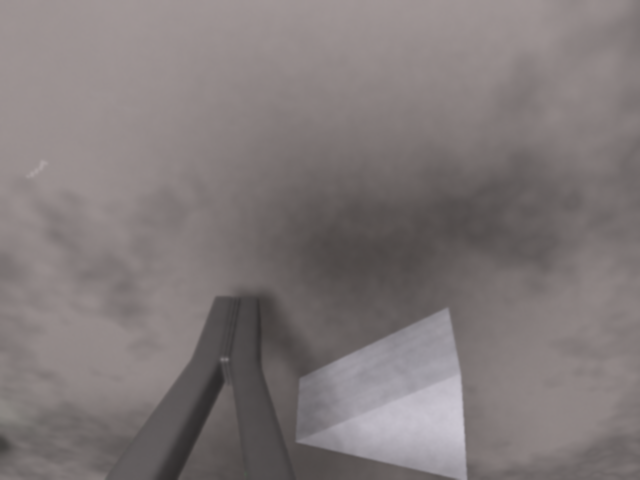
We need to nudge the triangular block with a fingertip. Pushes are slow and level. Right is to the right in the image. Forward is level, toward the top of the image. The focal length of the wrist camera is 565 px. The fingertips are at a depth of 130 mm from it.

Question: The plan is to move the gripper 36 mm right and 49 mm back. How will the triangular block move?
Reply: It slides, and turns counterclockwise by about 45° (seen from above).

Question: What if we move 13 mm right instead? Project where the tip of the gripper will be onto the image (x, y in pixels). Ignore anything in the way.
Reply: (295, 311)
